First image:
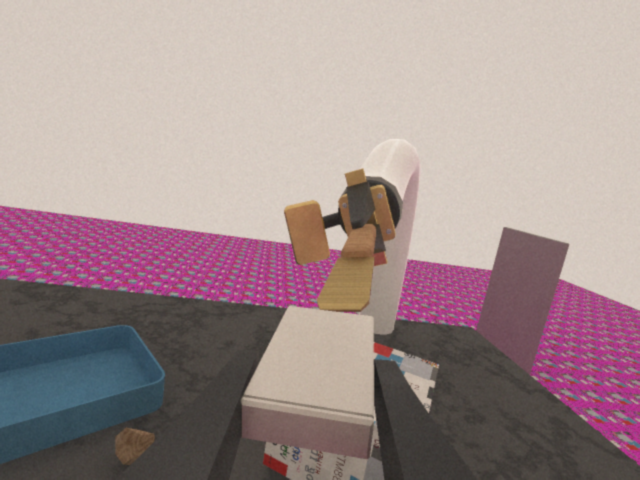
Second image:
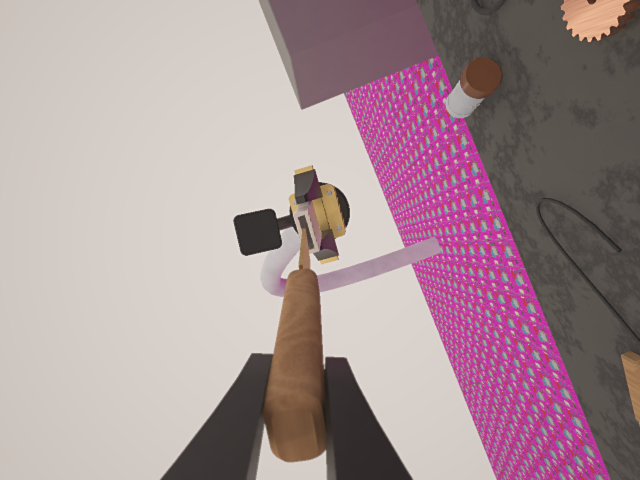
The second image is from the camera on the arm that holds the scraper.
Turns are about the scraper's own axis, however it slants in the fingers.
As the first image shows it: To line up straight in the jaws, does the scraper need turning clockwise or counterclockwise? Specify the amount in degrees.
12° counterclockwise

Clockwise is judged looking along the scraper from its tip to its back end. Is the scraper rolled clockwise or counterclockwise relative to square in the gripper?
clockwise

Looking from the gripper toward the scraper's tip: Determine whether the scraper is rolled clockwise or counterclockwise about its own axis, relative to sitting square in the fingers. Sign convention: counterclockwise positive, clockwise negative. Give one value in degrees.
12

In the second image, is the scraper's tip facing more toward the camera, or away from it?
away

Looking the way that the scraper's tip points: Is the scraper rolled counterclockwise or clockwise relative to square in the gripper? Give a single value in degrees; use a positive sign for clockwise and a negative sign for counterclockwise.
-12
